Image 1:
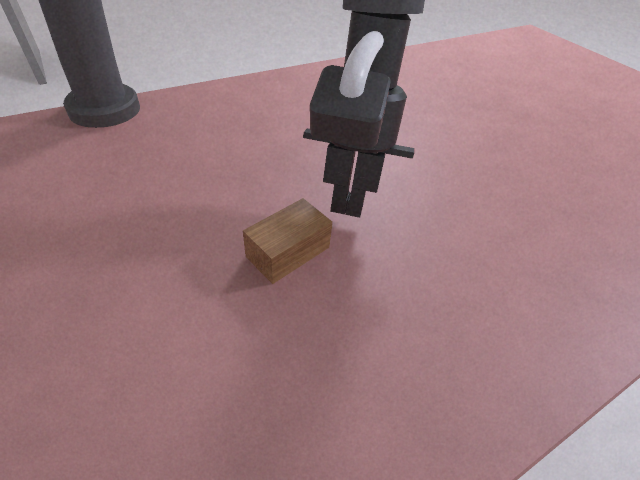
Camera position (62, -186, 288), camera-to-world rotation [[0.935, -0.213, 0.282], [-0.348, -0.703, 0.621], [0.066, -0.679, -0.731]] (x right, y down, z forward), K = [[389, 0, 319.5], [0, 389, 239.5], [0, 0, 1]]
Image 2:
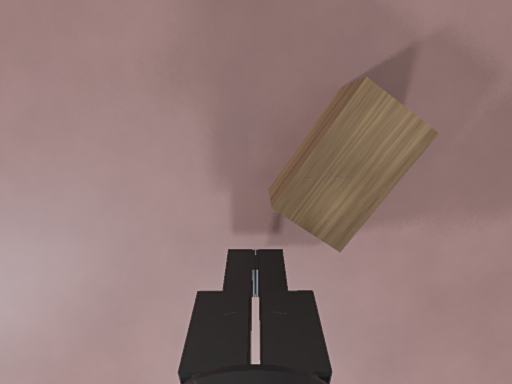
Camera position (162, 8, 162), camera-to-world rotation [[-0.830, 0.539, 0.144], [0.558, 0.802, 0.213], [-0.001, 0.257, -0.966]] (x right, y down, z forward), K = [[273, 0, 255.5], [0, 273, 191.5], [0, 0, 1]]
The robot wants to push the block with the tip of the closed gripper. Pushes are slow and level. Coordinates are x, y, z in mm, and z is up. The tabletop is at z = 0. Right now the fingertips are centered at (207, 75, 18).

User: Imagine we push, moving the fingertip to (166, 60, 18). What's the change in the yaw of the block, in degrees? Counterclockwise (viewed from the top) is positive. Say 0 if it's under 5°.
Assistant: 0

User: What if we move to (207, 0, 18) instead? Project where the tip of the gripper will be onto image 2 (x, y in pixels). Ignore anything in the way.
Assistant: (175, 156)

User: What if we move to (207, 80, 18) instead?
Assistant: (259, 268)
